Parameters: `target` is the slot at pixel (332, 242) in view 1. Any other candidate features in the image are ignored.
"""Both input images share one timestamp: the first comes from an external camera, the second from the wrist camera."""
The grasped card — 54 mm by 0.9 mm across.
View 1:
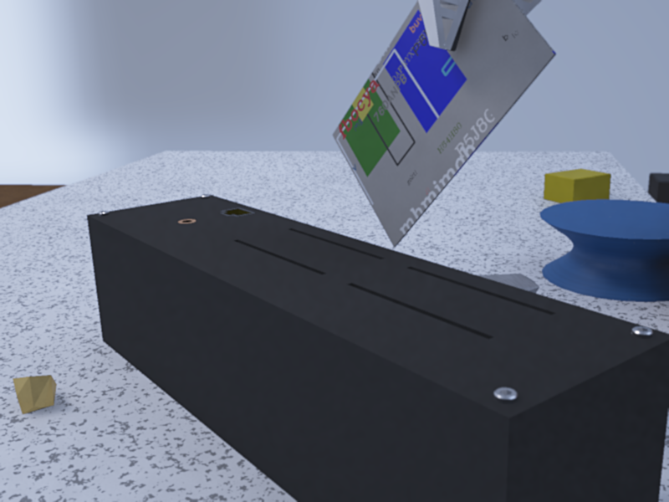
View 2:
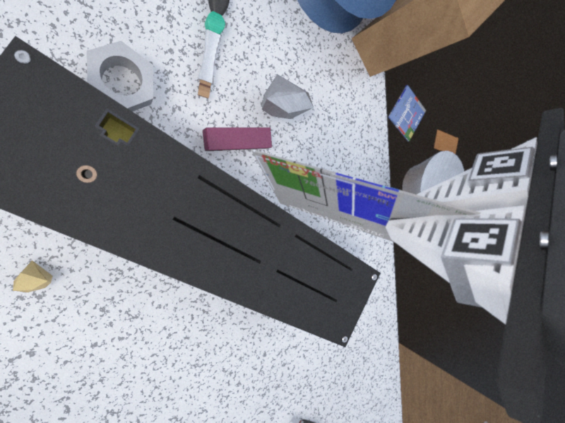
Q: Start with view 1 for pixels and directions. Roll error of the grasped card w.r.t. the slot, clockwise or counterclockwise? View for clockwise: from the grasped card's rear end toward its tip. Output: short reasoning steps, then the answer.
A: Across its tip, its midline runs from [334, 137] to [392, 244]
Matched to the slot, that would run from [330, 137] to [396, 244]
So it's rolled about 4° clockwise
Answer: Clockwise
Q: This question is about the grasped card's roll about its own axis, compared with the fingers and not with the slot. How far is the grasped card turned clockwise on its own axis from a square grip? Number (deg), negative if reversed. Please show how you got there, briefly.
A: Across its tip, its midline runs from [334, 137] to [392, 244]
Square in the fingers, that would run from [352, 141] to [373, 242]
So it's rolled about 19° counterclockwise
Answer: -19
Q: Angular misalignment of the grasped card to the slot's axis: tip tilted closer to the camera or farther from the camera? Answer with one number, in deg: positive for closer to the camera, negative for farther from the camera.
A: -31
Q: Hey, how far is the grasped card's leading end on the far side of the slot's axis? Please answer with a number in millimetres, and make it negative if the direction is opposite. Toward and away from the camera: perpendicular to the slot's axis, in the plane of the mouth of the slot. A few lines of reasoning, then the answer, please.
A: View 1: tip at [362, 188], slot at [332, 242]
View 2: tip at [268, 180], slot at [242, 203]
Let g be the gap along the axis, d the offset away from view 1's camera, and s the offset to the right in view 1
s ≈ 11.2 mm
In view 1 it looks 19.2 mm out along the axis: 0.96 g + 0.27 d - 0.01 s = 19.2
In view 2 it looks -14.0 mm across the axis (down is positive): -0.82 d - 0.58 s = -14.0
Solving: g = 17.5 mm, d = 9.2 mm
Answer: 9.2
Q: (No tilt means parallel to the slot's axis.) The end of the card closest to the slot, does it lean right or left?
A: It leans left.
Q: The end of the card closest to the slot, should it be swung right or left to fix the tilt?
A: It should be swung right.
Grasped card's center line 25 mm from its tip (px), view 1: [397, 140]
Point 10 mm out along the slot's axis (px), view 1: [331, 215]
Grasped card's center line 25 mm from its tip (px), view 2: [314, 195]
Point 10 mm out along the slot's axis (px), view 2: [249, 205]
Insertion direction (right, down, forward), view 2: [-0.47, -0.12, 0.87]
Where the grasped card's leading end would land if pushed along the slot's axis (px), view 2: [254, 180]
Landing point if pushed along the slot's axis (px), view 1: [363, 235]
